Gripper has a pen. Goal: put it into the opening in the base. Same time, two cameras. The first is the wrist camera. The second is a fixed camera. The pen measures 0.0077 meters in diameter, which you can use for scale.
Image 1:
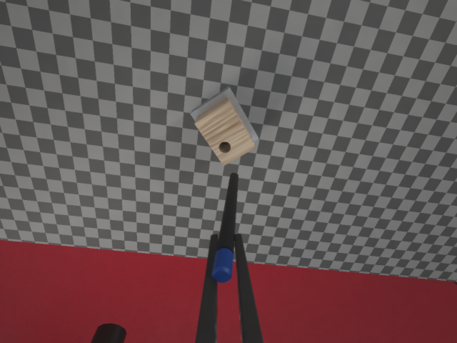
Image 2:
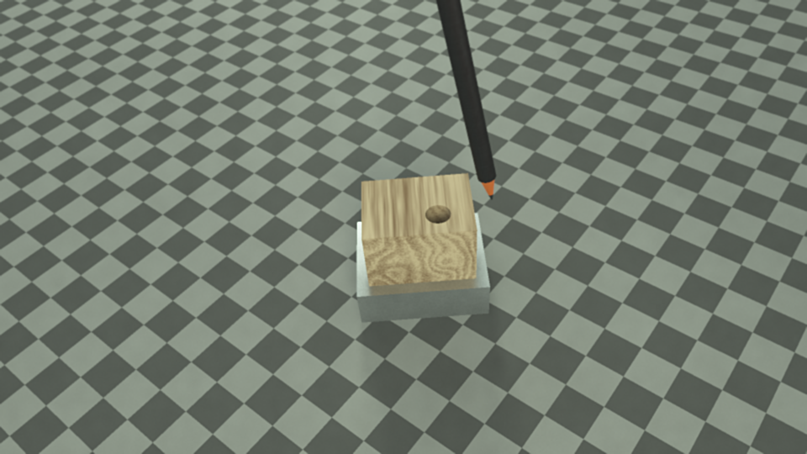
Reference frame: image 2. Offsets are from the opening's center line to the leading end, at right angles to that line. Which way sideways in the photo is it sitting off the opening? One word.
right
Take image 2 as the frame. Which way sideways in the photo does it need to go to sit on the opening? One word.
left
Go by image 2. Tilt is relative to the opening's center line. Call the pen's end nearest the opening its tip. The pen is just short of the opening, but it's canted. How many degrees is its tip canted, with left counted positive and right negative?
-10°
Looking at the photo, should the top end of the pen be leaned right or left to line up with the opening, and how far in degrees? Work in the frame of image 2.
Right, 10°
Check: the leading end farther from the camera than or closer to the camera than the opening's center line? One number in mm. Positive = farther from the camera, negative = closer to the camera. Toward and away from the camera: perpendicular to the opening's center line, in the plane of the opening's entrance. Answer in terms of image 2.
-0.8
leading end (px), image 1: (234,172)
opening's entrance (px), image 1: (224,147)
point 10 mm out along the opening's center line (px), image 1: (225,151)
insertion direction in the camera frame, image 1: [-0.03, -0.45, 0.89]
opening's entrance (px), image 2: (438,214)
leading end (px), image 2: (491,199)
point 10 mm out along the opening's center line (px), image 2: (437,197)
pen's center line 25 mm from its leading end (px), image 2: (482,155)
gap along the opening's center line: 9.9 mm
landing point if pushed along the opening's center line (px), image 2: (491,215)
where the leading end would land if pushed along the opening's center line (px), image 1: (234,167)
